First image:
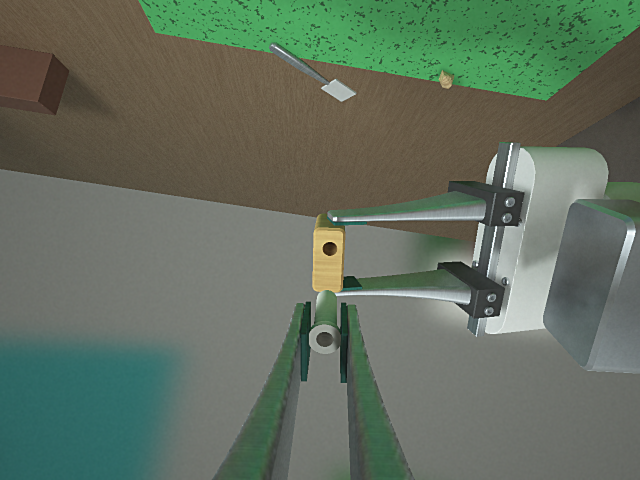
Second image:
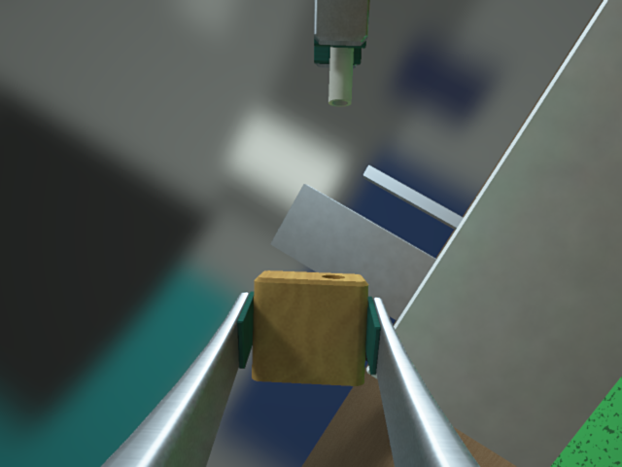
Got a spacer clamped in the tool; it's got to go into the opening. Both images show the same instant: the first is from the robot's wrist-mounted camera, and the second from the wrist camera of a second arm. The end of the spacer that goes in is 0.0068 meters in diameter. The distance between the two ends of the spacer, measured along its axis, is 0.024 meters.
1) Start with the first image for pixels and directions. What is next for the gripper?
It's lined up and straight, so slide it straight in.

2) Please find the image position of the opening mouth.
[329, 248]

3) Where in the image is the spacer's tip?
[326, 299]

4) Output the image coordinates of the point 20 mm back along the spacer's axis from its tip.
[325, 331]

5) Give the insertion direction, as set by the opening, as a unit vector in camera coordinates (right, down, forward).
[0.04, -0.30, 0.95]

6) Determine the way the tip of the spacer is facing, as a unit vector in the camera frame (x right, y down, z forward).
[0.04, -0.30, 0.95]

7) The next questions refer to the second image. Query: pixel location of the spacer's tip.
[339, 103]

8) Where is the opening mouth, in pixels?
[333, 276]

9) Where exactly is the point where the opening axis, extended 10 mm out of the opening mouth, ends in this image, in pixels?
[334, 244]

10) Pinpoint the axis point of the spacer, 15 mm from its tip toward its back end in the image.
[341, 51]

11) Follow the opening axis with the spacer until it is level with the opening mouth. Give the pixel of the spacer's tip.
[333, 276]

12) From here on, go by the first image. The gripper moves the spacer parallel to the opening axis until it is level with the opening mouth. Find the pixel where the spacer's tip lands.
[329, 249]

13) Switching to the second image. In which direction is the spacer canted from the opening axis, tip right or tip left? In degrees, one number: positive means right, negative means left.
0.0
